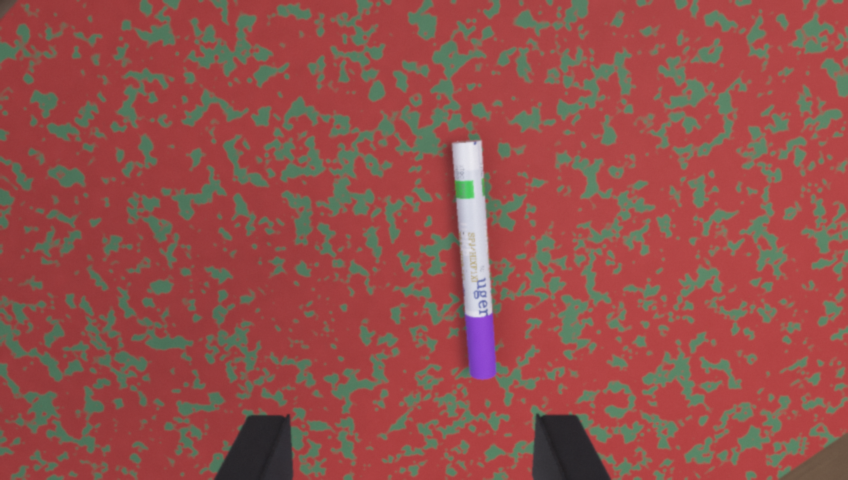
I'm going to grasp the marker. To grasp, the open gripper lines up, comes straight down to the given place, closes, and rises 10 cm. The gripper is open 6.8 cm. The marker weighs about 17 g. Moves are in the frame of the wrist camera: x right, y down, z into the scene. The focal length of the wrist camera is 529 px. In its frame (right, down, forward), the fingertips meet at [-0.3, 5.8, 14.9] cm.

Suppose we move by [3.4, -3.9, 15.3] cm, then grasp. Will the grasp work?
No

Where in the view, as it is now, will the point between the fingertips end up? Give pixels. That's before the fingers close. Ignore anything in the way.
[477, 273]

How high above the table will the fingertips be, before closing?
1.5 cm
